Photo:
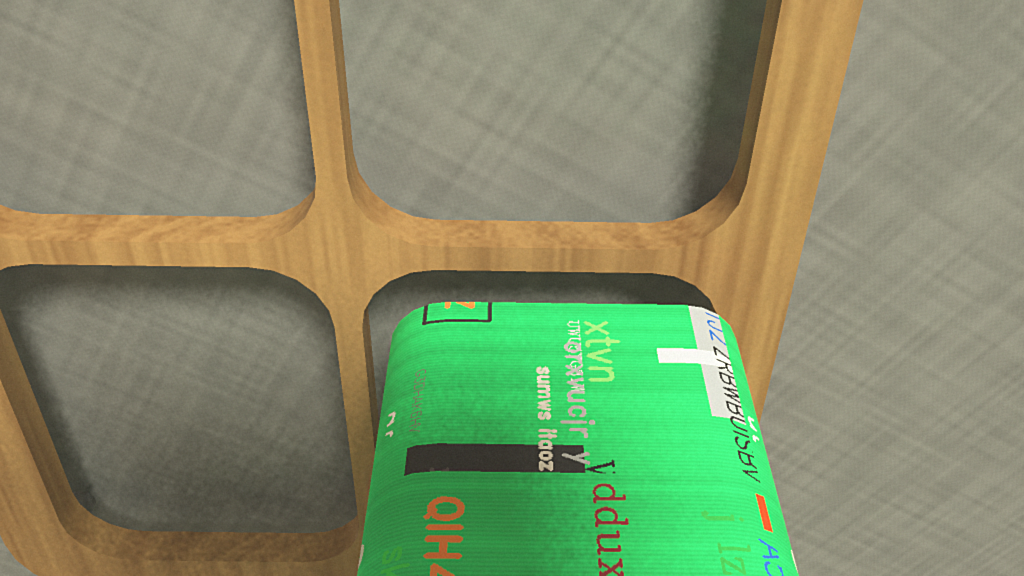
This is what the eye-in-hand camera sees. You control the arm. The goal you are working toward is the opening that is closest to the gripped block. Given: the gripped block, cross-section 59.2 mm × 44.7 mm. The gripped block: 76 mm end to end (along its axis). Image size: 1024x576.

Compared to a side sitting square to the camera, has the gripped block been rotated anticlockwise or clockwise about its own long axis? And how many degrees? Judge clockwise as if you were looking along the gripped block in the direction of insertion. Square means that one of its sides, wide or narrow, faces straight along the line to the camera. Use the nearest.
clockwise, 4 deg
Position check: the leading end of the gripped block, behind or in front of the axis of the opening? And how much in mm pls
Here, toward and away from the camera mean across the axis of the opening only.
in front, 6.4 mm
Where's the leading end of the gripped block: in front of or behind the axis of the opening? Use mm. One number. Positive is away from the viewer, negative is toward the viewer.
-6.4
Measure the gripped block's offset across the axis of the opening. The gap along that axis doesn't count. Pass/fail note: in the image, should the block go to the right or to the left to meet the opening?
To the left
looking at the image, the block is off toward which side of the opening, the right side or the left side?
the right side
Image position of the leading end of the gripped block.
[555, 462]
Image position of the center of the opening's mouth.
[535, 437]
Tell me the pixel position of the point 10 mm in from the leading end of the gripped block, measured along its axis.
[558, 518]
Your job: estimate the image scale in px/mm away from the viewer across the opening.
4.4
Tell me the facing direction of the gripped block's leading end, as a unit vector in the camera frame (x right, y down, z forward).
[0.00, -0.62, 0.78]
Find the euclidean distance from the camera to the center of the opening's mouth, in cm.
15.6 cm
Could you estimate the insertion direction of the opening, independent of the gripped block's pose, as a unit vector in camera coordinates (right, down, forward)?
[0.00, -0.62, 0.78]
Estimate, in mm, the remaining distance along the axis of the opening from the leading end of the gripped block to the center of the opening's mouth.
10.9 mm
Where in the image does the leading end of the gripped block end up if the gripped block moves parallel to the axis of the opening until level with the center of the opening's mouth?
[553, 407]
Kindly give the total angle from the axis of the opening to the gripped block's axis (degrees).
0 deg
